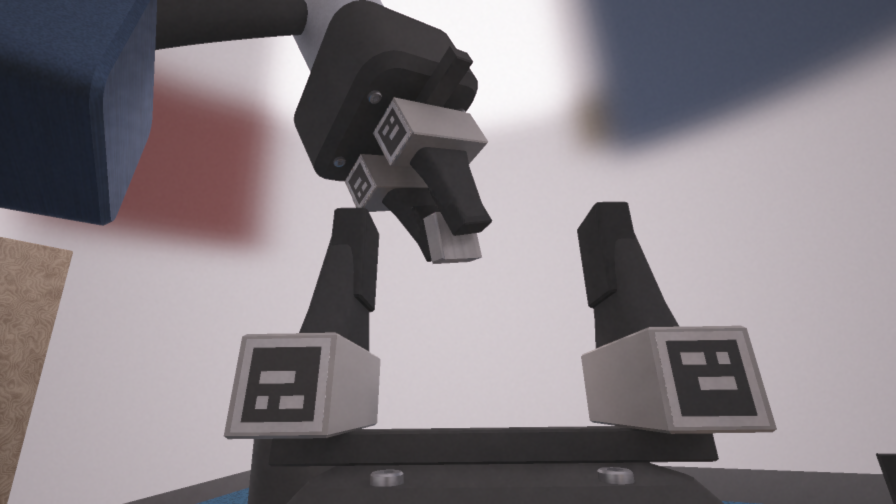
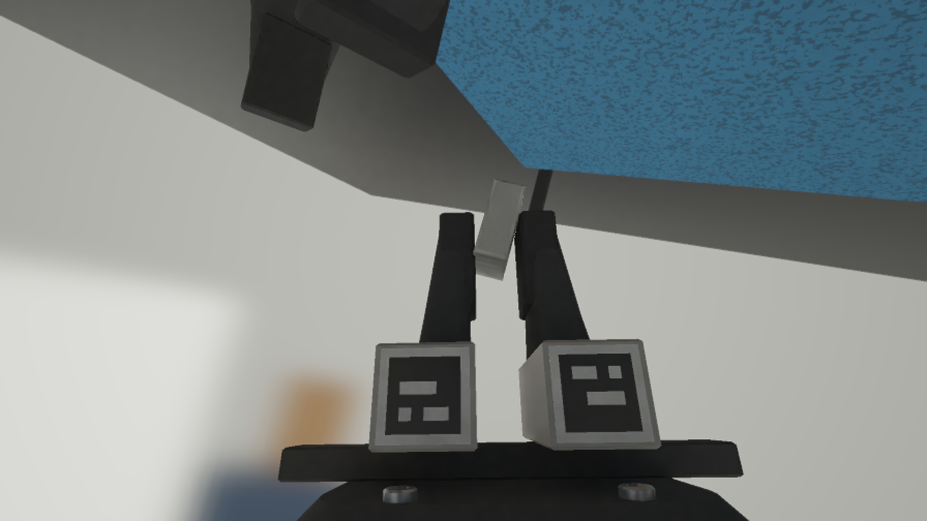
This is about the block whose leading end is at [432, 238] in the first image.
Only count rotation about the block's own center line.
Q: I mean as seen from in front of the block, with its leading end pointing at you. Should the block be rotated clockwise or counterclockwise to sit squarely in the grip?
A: counterclockwise

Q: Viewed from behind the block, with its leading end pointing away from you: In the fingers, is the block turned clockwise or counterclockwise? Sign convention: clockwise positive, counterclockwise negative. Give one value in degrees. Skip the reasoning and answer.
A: -16.6

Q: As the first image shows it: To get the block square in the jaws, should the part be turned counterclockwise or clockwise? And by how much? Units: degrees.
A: counterclockwise, 16.6 degrees
